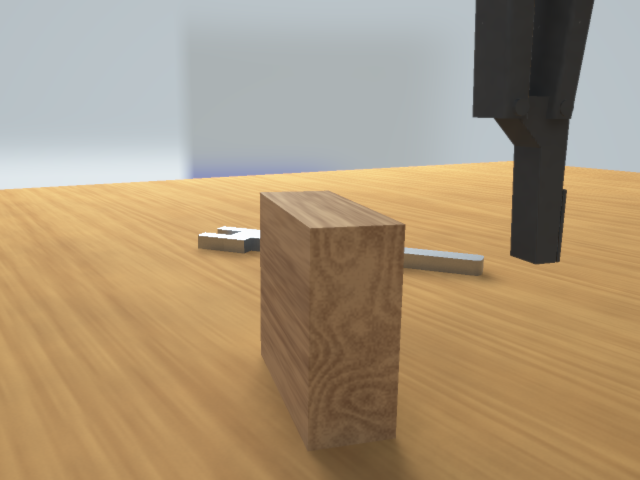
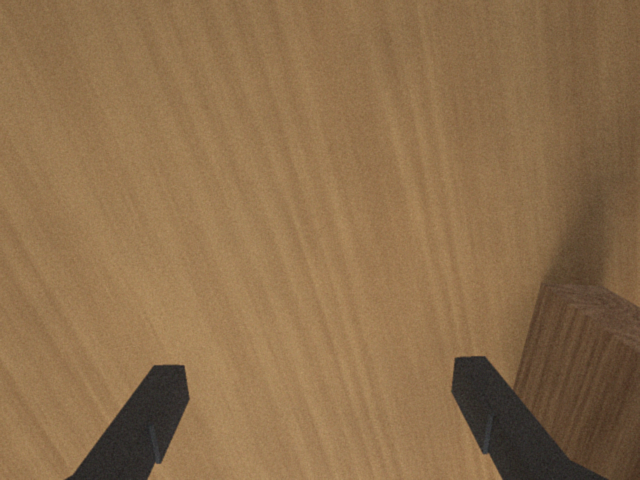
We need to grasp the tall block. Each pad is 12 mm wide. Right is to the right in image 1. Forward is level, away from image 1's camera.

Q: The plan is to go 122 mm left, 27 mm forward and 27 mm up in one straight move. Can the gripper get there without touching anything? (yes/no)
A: no
